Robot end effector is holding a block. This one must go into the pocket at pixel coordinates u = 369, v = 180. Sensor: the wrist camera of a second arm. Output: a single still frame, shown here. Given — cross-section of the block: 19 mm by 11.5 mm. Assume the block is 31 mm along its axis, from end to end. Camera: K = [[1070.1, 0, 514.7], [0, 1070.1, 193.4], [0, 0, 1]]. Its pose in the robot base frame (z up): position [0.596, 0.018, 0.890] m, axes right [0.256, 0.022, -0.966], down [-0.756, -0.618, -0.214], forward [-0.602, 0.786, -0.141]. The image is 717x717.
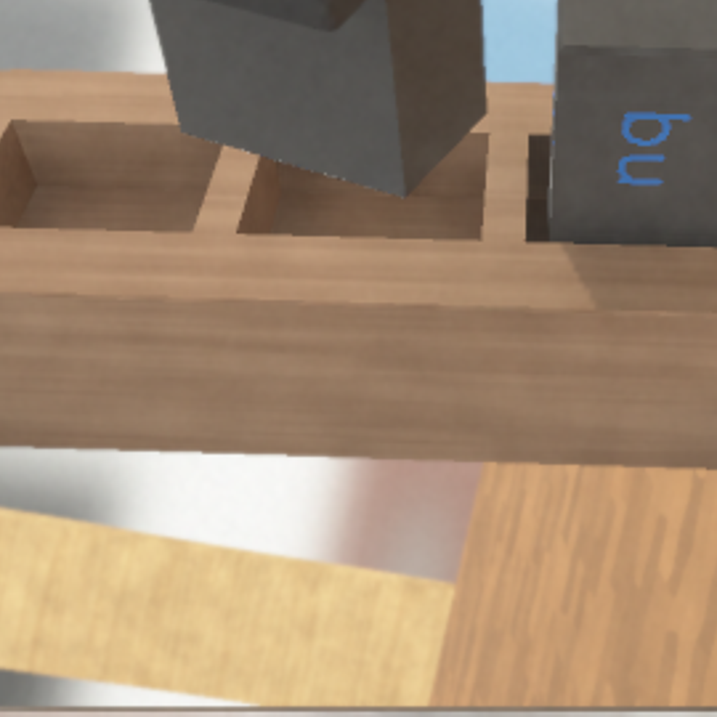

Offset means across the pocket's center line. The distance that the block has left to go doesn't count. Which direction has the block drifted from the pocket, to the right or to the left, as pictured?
It has drifted to the left.
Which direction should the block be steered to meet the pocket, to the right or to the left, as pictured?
It should be steered to the right.
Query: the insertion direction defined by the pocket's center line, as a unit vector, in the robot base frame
[-0.97, 0.08, -0.24]
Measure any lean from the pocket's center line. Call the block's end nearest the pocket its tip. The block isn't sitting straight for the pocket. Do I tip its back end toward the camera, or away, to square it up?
Toward
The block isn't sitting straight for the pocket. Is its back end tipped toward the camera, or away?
Away
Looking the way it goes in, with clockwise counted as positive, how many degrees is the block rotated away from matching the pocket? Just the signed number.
+24.9
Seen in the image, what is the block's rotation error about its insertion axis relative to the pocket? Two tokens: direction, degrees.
clockwise 24.9
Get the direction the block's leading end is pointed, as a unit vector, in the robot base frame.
[-0.96, -0.03, -0.28]
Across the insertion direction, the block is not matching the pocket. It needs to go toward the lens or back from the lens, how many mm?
Back from the lens, 20.1 mm.
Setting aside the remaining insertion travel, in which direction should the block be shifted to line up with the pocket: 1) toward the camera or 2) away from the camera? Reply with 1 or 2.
2
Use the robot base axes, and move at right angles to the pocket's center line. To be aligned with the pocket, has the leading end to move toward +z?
Yes
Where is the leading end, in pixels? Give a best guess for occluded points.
(336, 129)
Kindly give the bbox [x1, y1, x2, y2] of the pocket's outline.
[235, 126, 489, 241]
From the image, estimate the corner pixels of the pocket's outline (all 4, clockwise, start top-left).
(268, 126), (489, 132), (481, 241), (235, 234)
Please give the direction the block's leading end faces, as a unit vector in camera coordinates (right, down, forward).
[0.02, 0.81, 0.59]
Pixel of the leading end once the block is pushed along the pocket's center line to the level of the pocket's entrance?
(364, 334)
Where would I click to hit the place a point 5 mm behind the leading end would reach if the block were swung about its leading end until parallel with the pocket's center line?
(328, 74)
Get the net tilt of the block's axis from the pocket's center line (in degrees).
7.1
